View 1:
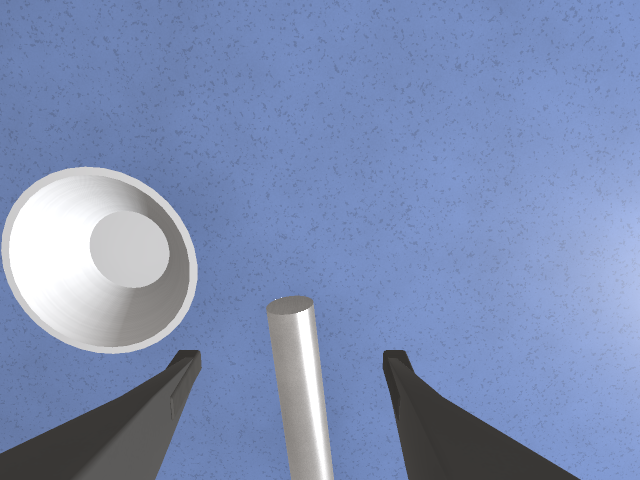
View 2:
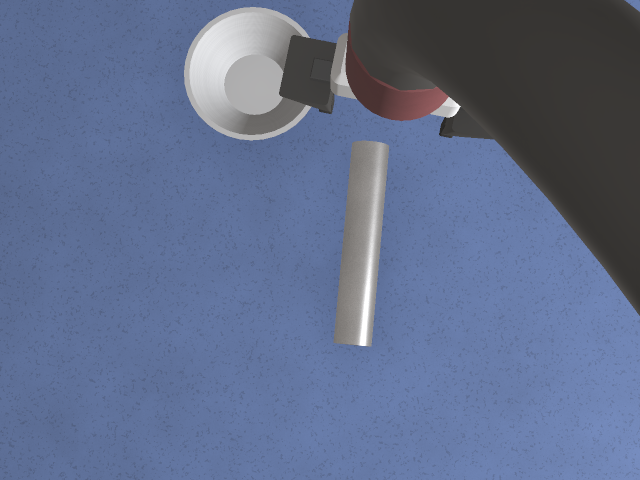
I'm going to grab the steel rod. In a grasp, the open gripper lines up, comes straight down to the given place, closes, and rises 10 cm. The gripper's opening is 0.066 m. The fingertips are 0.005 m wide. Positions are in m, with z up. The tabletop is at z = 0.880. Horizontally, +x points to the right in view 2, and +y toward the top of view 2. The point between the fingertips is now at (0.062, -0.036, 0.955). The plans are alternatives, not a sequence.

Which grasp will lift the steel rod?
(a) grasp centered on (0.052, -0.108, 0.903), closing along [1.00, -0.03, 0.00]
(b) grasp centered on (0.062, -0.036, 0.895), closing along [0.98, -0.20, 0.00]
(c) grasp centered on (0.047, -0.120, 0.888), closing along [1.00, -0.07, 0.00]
(c)

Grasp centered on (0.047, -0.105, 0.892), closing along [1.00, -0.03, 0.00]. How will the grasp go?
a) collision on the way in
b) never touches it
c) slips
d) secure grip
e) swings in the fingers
d

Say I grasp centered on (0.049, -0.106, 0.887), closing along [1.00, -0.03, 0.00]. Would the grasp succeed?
Yes

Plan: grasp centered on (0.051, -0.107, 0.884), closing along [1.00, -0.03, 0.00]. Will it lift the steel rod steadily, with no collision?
Yes

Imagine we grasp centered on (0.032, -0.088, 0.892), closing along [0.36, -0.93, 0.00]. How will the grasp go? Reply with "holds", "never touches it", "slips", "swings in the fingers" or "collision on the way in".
collision on the way in

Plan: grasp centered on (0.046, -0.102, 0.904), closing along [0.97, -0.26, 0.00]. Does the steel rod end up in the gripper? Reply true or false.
false
